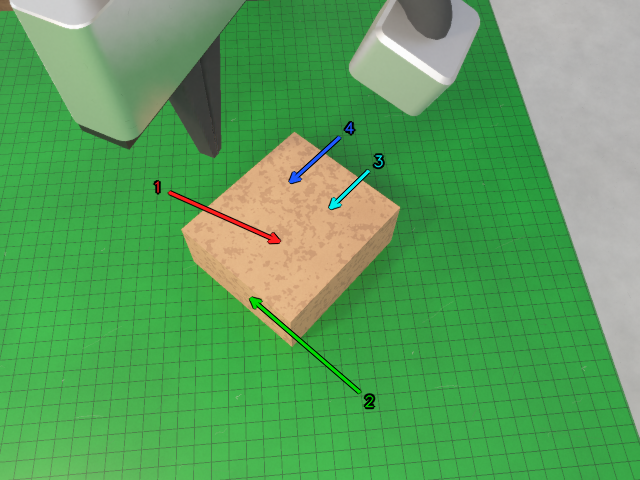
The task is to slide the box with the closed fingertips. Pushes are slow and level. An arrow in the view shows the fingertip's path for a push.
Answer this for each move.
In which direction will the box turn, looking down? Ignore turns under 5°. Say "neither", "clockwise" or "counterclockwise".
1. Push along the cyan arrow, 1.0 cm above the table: neither
